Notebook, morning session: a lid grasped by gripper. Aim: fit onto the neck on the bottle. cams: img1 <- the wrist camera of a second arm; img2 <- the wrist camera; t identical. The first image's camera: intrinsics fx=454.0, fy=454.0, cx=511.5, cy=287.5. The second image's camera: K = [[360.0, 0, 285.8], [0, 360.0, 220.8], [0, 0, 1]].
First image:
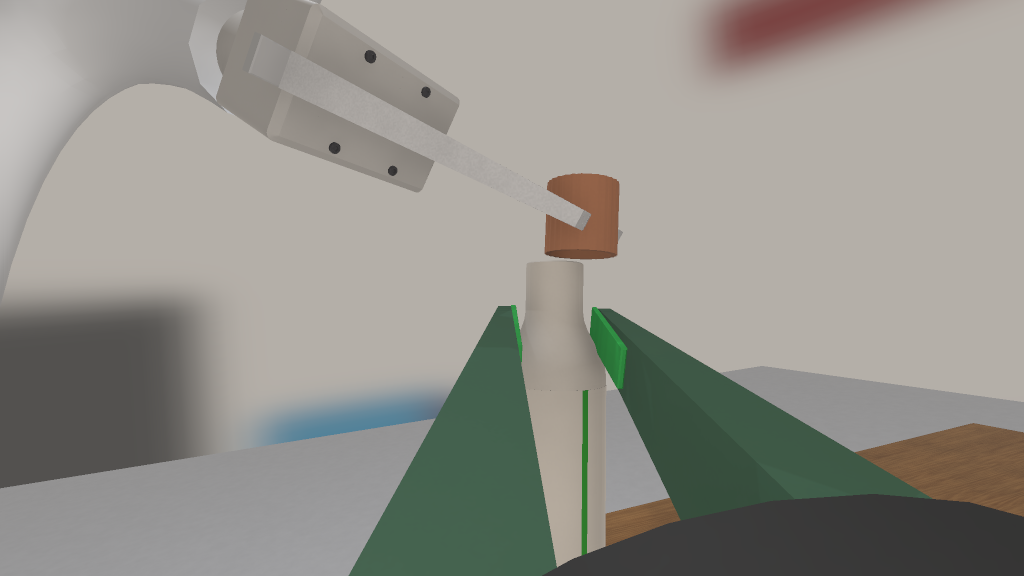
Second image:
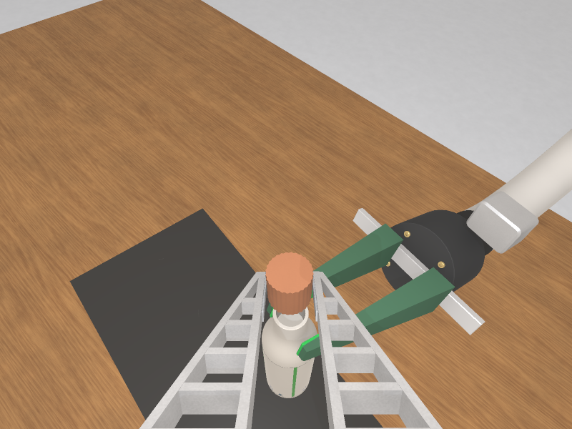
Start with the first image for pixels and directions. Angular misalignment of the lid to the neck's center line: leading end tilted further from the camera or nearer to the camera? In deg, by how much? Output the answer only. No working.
0°
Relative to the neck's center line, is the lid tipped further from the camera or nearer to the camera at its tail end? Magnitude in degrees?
0°
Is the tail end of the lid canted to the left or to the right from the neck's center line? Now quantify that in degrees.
2° right
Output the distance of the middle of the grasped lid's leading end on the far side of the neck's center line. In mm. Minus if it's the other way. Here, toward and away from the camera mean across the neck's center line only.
-3
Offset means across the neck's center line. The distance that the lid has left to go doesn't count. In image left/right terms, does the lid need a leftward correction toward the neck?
Yes
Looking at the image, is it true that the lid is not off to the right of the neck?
No
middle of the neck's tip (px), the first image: (554, 263)
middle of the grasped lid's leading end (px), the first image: (580, 254)
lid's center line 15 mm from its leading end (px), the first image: (582, 210)
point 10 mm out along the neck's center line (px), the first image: (555, 234)
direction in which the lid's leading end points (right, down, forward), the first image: [-0.04, 1.00, -0.06]
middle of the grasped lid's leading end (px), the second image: (289, 294)
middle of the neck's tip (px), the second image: (290, 312)
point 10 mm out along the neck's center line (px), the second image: (291, 304)
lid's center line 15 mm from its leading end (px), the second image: (289, 280)
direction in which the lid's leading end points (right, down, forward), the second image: [0.01, 0.63, 0.77]
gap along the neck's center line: 3 mm
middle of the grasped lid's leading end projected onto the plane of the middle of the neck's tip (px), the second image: (289, 296)
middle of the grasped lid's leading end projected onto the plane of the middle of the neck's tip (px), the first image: (580, 262)
